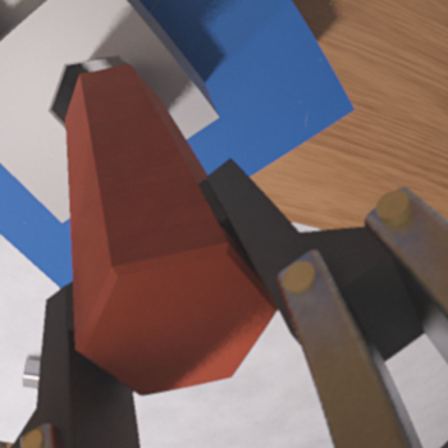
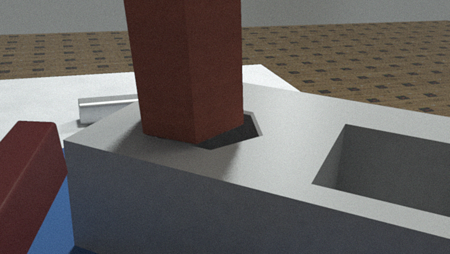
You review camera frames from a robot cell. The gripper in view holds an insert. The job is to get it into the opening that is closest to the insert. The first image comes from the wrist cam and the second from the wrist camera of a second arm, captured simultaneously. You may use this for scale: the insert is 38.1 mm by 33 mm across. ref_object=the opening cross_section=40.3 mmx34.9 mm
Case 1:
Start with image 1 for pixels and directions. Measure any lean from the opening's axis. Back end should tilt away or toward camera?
away
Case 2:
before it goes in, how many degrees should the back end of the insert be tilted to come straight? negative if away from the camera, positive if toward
-4.8°
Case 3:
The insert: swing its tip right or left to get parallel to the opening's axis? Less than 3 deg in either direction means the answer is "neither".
Right
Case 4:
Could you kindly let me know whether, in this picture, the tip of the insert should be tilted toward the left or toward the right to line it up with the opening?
The tip should be tilted toward the right.
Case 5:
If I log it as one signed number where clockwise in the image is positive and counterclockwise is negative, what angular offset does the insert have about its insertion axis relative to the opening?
-1.7°
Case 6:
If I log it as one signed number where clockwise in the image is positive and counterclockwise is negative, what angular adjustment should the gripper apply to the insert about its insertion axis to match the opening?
1.7°
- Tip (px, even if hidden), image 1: (112, 108)
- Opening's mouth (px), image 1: (100, 103)
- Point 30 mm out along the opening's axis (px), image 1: (96, 135)
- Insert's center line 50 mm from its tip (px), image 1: (129, 159)
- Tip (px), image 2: (192, 117)
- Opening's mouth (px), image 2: (205, 123)
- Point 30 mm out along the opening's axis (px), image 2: (207, 38)
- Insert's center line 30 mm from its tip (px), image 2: (184, 34)
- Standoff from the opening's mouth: 2 mm
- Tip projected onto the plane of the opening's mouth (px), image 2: (192, 124)
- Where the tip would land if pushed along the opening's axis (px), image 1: (112, 105)
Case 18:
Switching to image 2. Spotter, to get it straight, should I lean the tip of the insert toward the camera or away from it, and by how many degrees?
Toward the camera, 6.7°
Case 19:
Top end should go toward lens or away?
away
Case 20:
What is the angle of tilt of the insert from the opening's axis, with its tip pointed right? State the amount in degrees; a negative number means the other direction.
4.6
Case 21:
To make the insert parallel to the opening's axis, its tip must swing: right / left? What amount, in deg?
Left, 4.6 deg
